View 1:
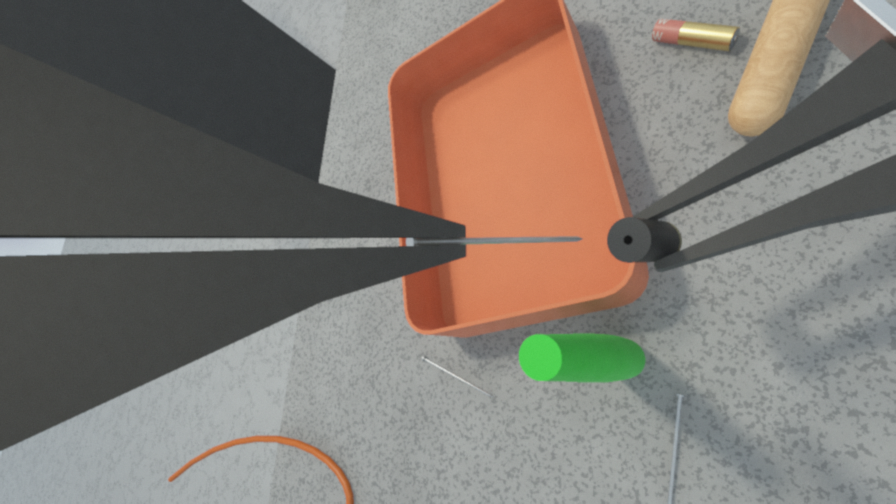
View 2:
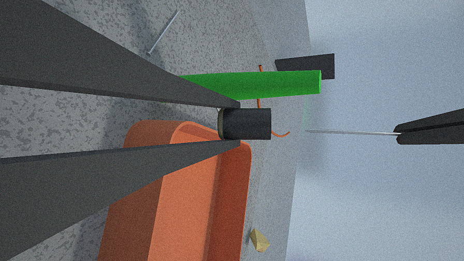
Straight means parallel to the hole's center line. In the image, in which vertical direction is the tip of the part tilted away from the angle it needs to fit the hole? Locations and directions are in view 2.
Up
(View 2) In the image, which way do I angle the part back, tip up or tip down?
Tip down
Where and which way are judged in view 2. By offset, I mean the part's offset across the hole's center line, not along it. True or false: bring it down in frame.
False
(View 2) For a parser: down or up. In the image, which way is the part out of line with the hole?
down
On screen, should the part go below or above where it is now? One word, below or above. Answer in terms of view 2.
above
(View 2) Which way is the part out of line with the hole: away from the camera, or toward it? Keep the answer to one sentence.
It is out of line away from the camera.
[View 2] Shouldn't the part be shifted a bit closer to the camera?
Yes
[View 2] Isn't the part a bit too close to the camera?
No
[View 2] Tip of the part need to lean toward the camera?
No
